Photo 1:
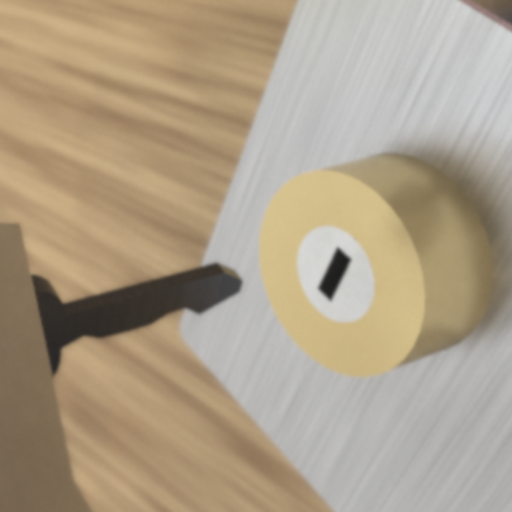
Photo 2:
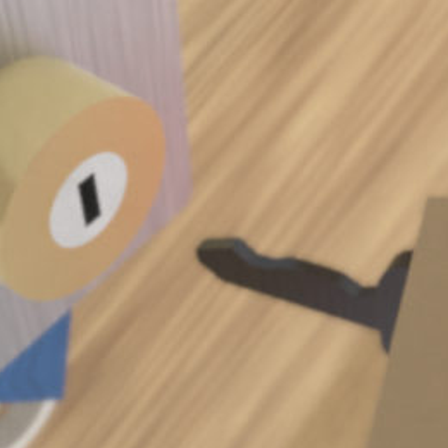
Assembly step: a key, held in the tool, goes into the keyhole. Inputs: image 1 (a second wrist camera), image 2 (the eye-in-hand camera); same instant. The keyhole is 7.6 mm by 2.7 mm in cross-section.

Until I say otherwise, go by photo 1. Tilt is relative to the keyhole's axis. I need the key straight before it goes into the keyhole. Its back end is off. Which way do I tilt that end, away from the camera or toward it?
Toward the camera.
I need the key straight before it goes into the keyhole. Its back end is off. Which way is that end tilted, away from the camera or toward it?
Away from the camera.
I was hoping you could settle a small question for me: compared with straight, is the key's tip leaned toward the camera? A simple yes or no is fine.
Yes
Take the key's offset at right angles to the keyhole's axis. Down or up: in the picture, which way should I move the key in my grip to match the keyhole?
down
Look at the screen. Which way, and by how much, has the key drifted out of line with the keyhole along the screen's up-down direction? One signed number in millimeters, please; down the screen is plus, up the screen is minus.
-2.8 mm
